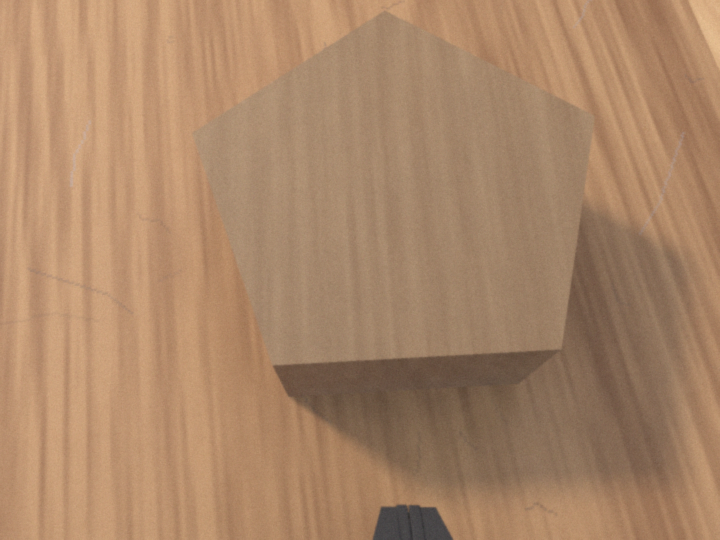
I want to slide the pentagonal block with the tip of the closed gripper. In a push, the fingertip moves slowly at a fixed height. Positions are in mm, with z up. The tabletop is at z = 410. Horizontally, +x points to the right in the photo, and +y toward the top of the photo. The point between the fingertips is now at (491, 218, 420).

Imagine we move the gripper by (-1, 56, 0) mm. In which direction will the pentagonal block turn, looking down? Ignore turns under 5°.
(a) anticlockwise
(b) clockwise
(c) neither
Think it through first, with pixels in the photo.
The push goes from (406, 531) to (396, 245).
In the photo, it goes mostly up.
The center of mass is at (396, 216). Projected to the push's height, it's at (394, 226).
The push's line passes through the center of mass.
Pushing up, through the center of mass, slides it with almost no turn.
Answer: c
